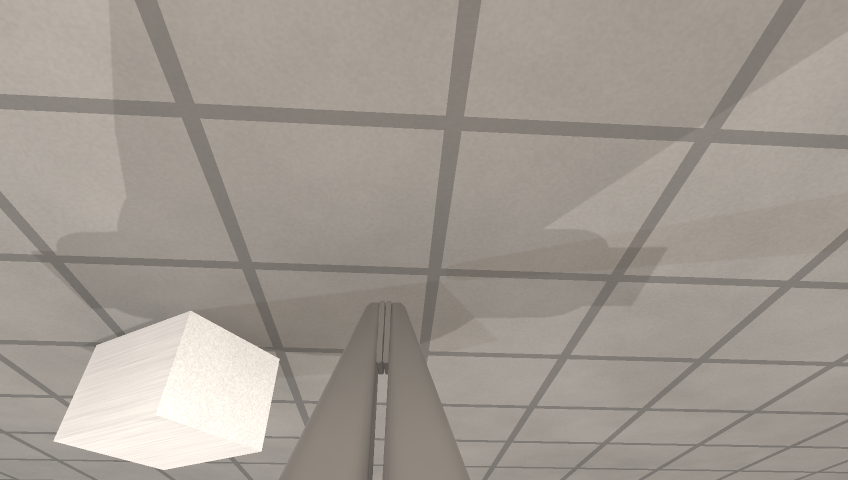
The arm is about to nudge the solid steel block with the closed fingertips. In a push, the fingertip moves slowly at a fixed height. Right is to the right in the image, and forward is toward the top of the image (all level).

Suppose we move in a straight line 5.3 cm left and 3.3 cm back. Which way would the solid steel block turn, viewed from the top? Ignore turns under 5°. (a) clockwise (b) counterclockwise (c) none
c

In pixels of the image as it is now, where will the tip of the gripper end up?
[211, 365]

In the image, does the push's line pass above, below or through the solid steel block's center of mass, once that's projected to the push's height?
Through it

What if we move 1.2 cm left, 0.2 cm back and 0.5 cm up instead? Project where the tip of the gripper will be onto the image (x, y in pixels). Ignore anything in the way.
[334, 333]

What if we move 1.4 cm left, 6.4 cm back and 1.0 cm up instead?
[354, 435]

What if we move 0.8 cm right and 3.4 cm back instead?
[421, 368]

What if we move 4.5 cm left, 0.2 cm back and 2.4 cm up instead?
[168, 412]
